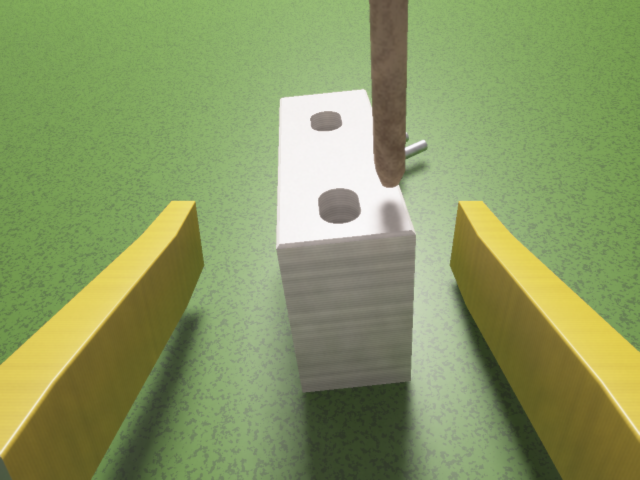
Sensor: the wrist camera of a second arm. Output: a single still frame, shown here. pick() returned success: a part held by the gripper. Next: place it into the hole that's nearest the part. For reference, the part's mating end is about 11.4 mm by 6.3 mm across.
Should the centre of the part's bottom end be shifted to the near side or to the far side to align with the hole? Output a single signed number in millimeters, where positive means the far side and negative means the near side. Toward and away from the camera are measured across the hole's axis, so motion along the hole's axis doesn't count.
-2.5
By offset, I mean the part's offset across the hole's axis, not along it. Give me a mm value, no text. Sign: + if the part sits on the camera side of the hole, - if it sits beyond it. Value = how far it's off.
-2.5
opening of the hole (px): (339, 205)
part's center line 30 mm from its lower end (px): (388, 39)
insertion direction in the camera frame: [0.08, 0.79, 0.61]
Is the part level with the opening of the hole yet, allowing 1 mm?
no
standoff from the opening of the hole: 4.4 mm
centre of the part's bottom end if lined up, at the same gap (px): (337, 188)
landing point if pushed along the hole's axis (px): (389, 196)
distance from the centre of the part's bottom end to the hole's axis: 11.6 mm
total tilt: 0 degrees
